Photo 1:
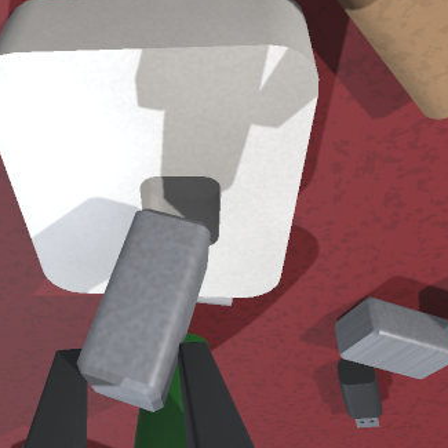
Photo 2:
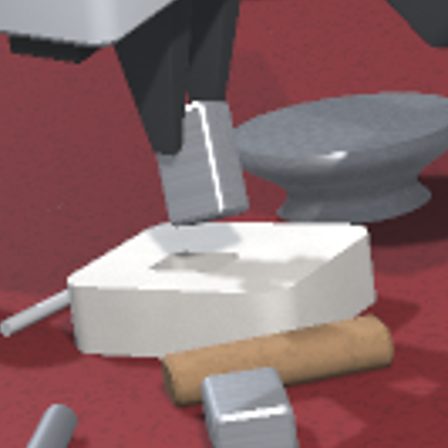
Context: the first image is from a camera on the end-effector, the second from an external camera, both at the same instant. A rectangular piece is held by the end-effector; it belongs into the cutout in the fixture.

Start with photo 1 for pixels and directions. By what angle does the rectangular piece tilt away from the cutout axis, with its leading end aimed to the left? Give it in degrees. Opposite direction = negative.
-14
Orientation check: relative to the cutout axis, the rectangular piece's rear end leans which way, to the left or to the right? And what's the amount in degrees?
14 degrees left
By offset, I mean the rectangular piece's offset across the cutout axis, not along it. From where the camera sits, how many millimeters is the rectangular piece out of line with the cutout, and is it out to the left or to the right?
0.9 mm, to the left
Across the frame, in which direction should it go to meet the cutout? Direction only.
right
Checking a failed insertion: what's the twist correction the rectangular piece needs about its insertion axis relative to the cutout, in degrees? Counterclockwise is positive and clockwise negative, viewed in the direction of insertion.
3°
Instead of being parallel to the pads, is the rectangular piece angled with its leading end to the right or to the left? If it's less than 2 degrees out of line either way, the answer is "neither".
right
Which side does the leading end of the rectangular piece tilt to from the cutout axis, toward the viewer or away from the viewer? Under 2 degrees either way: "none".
toward
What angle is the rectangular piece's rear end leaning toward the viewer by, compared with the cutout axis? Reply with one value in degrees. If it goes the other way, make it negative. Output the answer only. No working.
-15
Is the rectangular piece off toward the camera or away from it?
toward
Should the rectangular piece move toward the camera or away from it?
away
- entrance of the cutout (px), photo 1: [180, 214]
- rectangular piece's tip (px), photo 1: [175, 236]
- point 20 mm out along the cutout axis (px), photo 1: [176, 294]
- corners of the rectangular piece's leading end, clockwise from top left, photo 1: [143, 207], [205, 223], [202, 262], [149, 247]
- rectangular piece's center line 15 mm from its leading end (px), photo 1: [148, 311]
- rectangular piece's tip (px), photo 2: [210, 219]
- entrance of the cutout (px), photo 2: [194, 261]
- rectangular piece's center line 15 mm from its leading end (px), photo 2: [199, 162]
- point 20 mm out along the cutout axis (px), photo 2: [184, 188]
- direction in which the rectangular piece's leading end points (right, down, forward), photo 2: [0.19, 0.98, -0.06]
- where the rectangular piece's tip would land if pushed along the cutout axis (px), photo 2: [216, 261]
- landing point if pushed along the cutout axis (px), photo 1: [177, 192]
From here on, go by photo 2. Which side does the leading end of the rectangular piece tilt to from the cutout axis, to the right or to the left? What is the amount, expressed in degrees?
3 degrees right
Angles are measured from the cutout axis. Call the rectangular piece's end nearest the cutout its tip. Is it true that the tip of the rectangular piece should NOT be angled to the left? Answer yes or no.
no
